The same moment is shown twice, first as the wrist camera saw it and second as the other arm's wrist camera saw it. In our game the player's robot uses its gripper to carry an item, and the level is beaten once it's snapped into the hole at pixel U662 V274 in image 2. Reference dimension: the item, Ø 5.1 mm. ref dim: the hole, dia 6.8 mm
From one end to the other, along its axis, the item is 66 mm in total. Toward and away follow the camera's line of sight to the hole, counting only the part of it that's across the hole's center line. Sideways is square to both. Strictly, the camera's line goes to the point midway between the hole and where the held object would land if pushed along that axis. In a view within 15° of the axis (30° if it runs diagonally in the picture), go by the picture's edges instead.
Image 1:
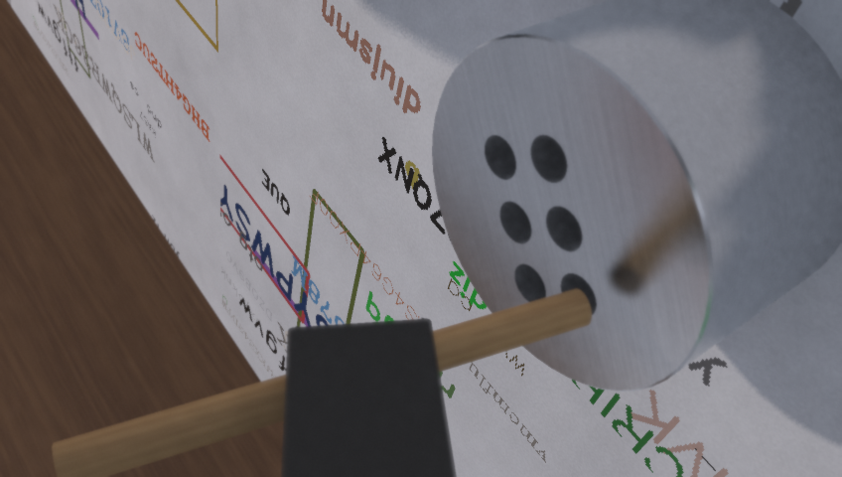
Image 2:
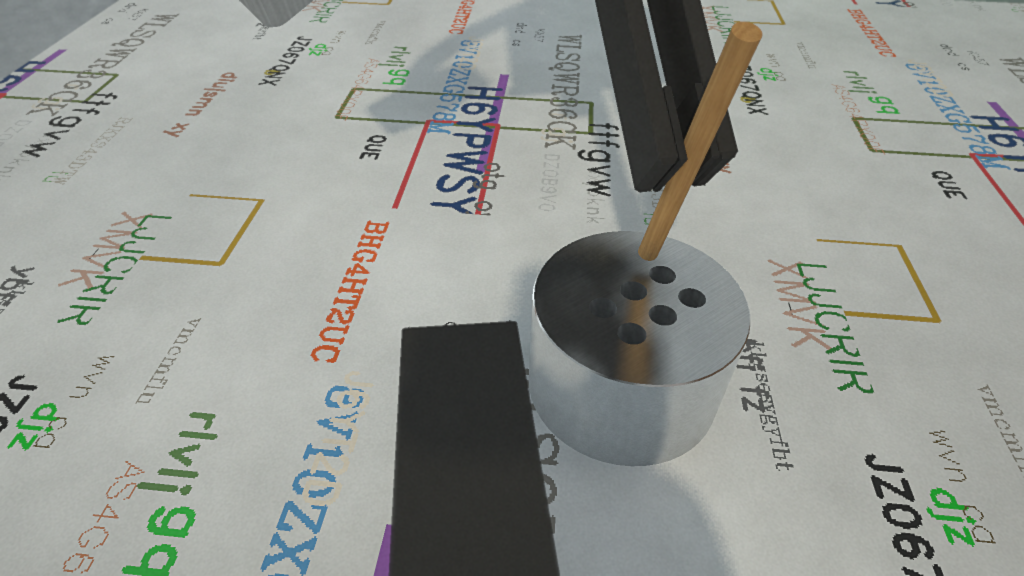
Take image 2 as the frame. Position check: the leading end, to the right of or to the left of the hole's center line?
left
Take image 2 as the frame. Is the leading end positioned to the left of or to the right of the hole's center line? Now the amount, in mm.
left, 5 mm
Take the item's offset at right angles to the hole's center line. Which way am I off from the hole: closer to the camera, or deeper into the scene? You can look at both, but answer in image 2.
Deeper into the scene.
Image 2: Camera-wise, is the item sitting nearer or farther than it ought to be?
farther
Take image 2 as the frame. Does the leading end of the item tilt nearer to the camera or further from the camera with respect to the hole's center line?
further
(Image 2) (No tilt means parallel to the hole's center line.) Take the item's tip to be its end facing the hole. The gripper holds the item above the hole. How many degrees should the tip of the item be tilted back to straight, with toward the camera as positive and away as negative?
+13°
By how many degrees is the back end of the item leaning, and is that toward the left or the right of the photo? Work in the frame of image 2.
7°, toward the right.
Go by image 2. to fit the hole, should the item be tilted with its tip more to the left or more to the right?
right
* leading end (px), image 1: [580, 307]
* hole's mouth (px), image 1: [578, 295]
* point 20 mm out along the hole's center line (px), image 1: [472, 358]
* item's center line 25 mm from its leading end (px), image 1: [408, 359]
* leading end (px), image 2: [648, 252]
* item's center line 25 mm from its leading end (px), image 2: [676, 189]
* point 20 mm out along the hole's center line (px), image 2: [677, 212]
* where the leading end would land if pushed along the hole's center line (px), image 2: [645, 265]
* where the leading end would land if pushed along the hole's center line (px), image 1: [603, 293]
